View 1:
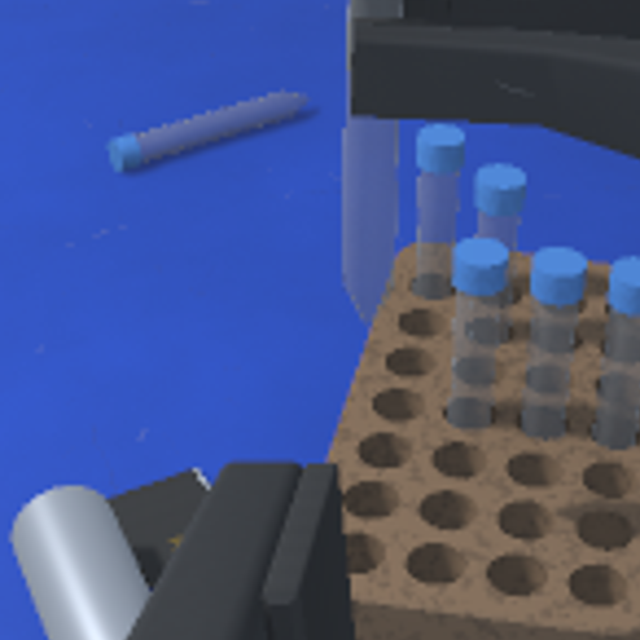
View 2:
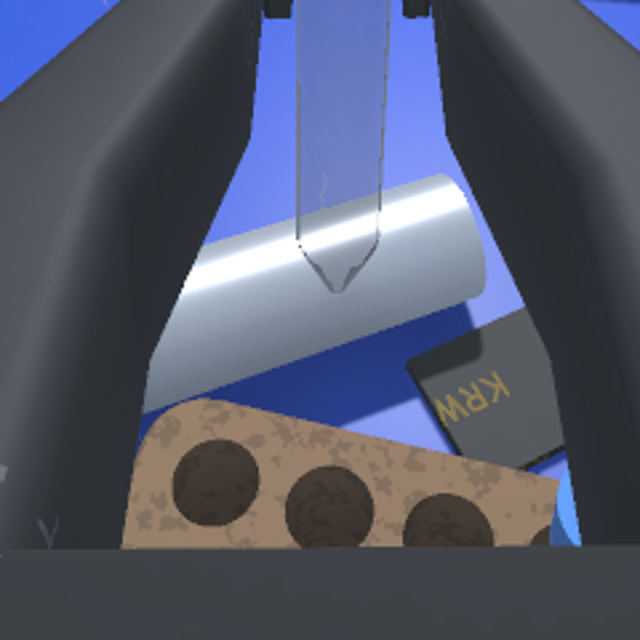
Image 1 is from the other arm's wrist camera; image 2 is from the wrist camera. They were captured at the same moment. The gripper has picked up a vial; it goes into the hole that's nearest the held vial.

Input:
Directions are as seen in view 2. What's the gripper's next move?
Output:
It's lined up and straight, so guide it straight in.
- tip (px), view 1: [368, 321]
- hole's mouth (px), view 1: [371, 499]
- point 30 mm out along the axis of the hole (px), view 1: [372, 368]
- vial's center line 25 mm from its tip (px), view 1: [370, 191]
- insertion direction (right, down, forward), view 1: [-0.10, 0.73, 0.68]
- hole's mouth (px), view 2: [329, 509]
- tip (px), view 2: [336, 285]
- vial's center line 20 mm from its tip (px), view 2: [340, 143]
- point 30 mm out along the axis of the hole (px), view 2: [331, 350]
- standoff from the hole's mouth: 0.040 m
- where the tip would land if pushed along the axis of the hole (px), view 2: [333, 503]
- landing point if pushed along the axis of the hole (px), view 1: [366, 498]
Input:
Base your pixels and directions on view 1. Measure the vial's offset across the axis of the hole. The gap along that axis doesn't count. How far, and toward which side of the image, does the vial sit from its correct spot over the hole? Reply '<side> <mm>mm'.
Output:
left 1mm
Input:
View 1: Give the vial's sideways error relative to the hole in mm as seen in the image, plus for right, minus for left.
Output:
-1 mm
